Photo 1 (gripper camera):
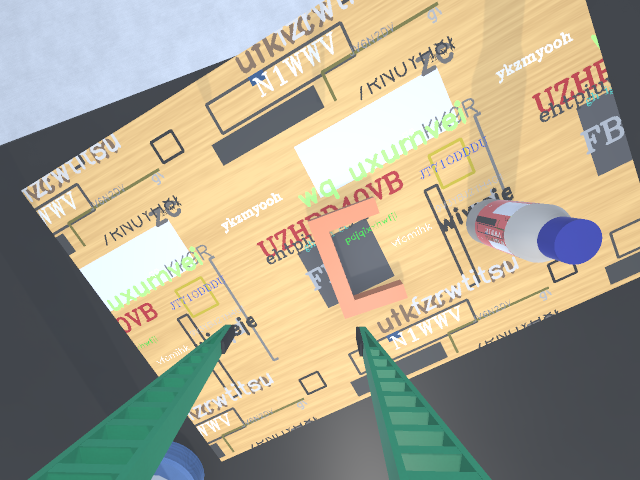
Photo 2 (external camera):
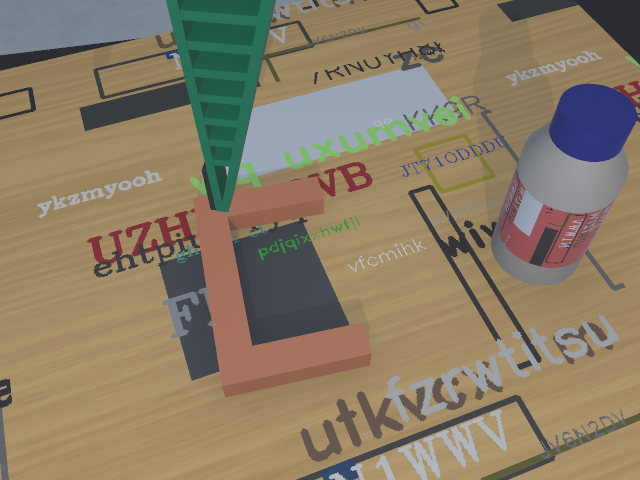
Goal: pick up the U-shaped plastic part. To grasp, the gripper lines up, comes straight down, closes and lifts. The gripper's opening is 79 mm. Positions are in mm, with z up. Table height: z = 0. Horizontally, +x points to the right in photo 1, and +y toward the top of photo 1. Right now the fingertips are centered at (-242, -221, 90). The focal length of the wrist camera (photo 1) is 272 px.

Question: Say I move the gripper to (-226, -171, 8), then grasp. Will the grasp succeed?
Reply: Yes

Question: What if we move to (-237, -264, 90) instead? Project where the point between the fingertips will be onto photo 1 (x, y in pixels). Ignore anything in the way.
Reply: (303, 389)

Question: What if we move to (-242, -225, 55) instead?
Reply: (299, 312)

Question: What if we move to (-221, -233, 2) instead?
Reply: (325, 295)

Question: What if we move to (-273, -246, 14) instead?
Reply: (271, 312)
